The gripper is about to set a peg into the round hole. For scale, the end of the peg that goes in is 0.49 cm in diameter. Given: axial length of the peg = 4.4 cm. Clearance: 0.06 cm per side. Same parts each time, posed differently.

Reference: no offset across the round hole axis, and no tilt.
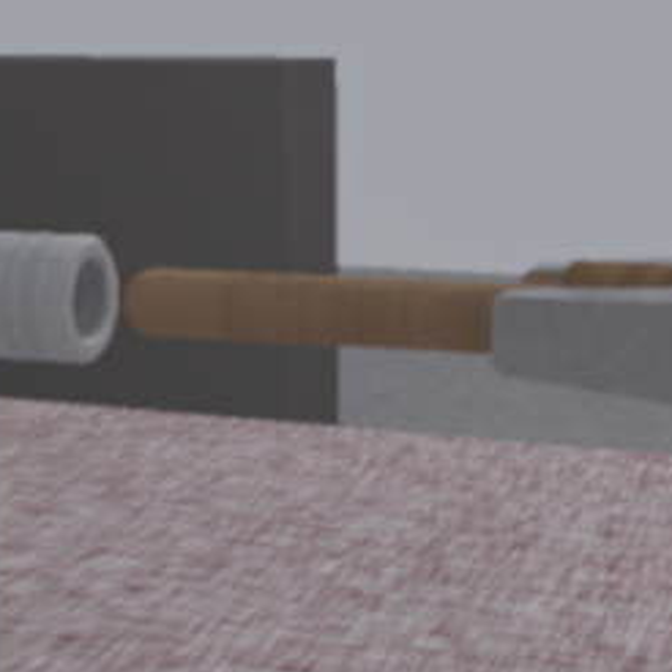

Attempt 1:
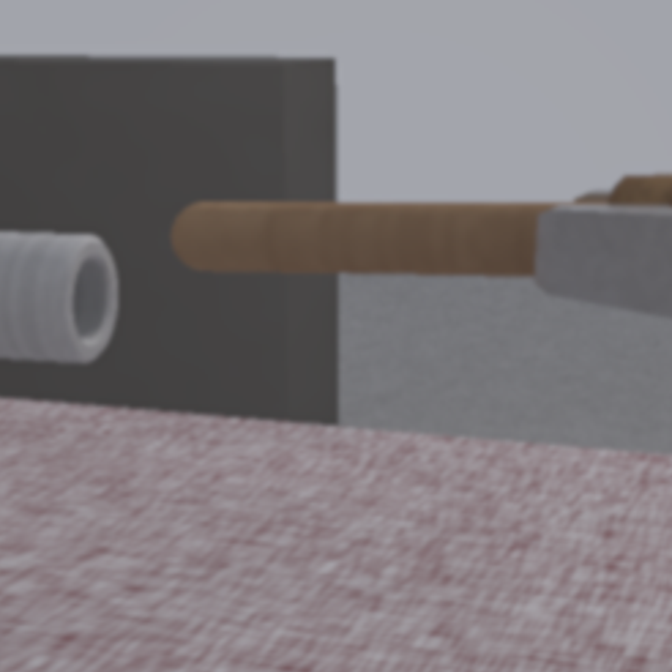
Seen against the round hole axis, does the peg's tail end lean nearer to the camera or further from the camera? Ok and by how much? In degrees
Nearer, 7°
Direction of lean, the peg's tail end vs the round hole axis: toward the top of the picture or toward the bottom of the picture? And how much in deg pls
Up, 1°
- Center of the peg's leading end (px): (176, 236)
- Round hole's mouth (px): (93, 299)
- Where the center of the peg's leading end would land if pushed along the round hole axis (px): (88, 232)
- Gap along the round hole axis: 6.9 mm

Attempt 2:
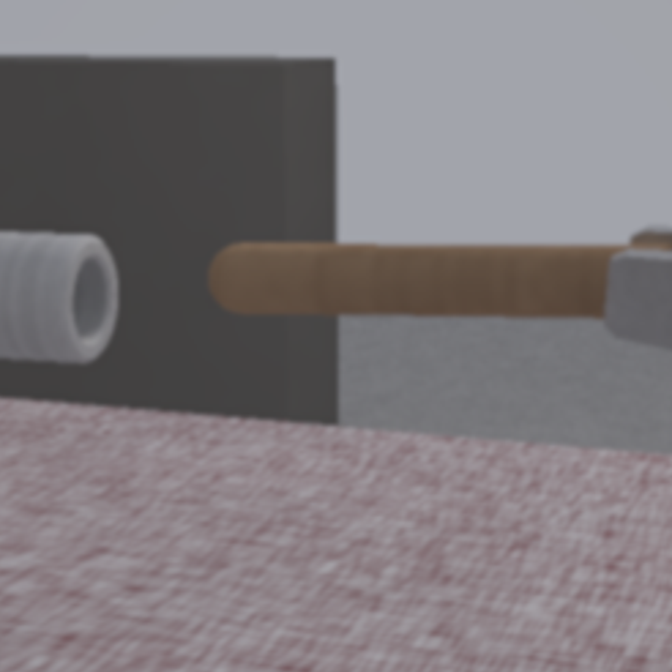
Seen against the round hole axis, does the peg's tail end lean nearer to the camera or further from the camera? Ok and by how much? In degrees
Further, 2°
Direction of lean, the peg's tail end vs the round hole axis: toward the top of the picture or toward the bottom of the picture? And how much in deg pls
Up, 2°
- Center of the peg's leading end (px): (210, 278)
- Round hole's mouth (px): (93, 299)
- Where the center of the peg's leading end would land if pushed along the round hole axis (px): (77, 272)
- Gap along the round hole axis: 10.3 mm

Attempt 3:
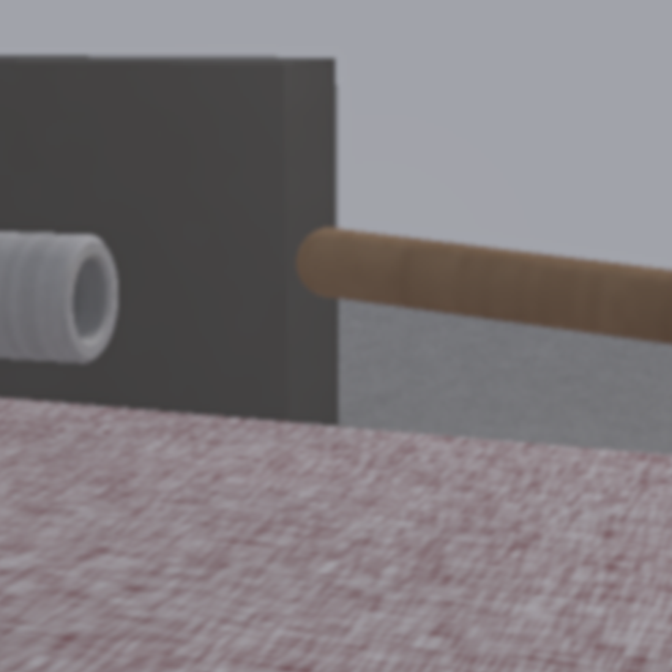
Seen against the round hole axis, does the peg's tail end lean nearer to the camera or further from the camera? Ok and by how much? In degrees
Nearer, 3°
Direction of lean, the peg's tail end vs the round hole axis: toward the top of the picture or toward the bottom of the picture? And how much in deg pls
Down, 5°
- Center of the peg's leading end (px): (299, 258)
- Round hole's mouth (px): (93, 299)
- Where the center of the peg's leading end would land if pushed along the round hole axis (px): (92, 250)
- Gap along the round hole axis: 16.0 mm

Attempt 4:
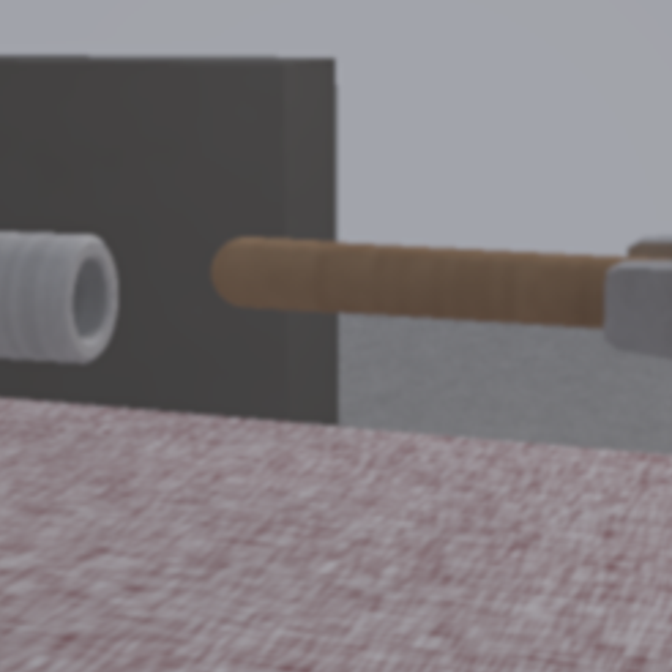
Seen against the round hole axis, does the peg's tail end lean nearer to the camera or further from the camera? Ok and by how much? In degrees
0°
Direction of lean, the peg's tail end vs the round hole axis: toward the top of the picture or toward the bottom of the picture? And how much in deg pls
Down, 1°
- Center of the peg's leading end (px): (214, 270)
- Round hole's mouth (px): (93, 299)
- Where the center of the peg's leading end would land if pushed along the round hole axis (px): (82, 265)
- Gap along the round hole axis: 10.2 mm
